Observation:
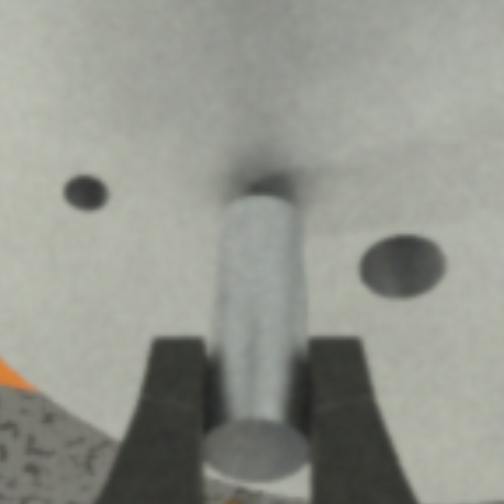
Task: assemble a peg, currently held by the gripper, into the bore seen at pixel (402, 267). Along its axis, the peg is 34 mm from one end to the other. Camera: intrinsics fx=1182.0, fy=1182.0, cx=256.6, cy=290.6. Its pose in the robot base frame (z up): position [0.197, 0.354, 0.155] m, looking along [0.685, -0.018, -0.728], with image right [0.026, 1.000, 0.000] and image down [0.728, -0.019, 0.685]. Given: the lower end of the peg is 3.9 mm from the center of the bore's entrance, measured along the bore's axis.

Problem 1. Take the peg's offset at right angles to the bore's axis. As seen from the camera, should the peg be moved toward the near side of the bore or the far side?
far

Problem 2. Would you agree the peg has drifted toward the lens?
Yes

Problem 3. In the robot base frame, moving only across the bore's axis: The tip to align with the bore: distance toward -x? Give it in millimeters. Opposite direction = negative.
-10

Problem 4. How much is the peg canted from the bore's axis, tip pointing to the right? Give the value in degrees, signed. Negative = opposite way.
1.3

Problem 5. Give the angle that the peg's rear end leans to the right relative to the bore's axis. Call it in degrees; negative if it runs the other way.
-1.3

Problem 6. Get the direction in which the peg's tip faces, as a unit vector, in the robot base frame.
[-0.05, 0.02, -1.00]

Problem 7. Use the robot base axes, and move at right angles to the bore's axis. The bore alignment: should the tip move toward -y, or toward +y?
+y

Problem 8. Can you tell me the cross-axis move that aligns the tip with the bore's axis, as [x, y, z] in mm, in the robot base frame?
[10.3, 18.6, 0.0]

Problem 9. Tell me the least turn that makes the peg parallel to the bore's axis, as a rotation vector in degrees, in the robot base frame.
[-1, -3, 0]

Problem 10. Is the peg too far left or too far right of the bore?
left

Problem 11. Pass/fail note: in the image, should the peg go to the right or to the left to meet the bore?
To the right

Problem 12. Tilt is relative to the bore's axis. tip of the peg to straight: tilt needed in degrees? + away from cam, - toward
+2.9°

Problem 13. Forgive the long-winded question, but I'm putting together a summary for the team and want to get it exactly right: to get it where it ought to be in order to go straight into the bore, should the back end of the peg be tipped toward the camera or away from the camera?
Toward

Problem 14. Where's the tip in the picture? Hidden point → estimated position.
[260, 230]

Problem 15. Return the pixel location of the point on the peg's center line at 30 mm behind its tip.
[256, 422]

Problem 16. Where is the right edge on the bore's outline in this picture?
[446, 264]

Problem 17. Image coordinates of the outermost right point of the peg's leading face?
[306, 227]

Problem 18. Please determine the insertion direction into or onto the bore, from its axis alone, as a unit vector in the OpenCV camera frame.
[0.00, -0.69, 0.73]

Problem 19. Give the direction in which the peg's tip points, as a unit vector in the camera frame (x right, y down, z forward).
[0.02, -0.72, 0.69]

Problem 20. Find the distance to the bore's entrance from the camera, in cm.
15.8 cm

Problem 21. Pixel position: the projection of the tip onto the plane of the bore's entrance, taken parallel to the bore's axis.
[260, 210]
